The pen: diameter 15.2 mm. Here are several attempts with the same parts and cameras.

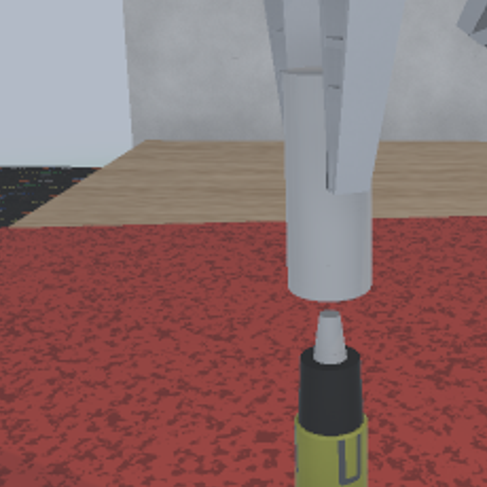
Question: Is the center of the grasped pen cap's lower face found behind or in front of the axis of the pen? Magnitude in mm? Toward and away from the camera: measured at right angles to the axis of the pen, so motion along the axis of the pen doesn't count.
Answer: 0 mm
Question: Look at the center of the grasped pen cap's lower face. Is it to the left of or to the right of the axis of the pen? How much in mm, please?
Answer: 0 mm
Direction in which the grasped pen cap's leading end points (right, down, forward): [0.02, 0.97, 0.24]

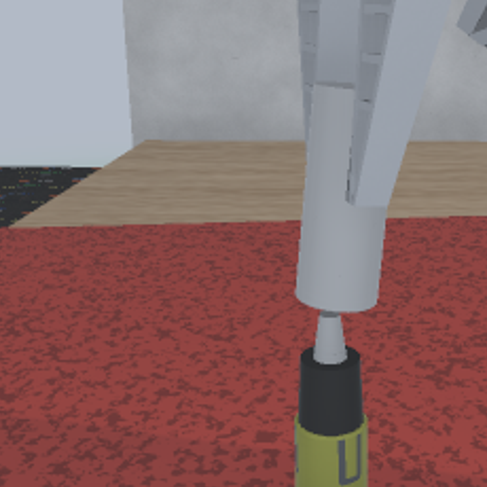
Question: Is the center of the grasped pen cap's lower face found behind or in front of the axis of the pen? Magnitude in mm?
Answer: Behind, 2 mm
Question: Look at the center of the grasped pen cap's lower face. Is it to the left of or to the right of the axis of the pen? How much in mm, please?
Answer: Right, 1 mm
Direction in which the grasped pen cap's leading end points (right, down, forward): [-0.08, 0.98, 0.20]
